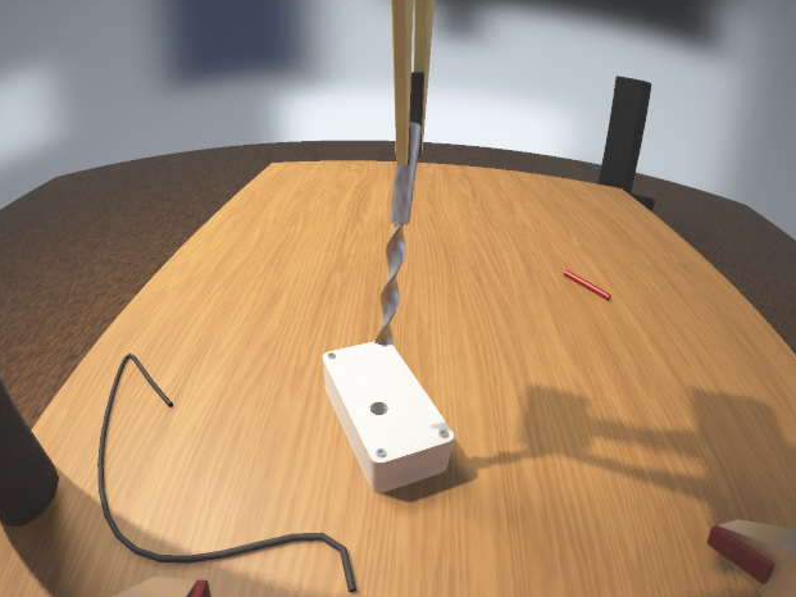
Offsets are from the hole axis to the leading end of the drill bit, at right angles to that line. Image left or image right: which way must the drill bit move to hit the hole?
Image left
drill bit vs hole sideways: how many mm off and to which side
1.6 mm, right
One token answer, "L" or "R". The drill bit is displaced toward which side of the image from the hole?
R
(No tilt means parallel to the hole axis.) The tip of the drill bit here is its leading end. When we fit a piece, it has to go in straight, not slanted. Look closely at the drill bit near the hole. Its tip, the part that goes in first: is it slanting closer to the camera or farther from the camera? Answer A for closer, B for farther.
A
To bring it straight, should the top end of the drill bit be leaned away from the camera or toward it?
Lean it 19 degrees toward the camera.
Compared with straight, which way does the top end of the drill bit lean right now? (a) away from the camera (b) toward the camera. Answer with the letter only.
a
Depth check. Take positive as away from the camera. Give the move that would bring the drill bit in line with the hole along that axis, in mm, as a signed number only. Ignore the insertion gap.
+4.0
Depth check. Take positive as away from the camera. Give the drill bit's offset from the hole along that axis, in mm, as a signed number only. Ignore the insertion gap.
-4.0
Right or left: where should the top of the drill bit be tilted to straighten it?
left
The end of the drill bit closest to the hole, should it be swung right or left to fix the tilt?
It should be swung right.
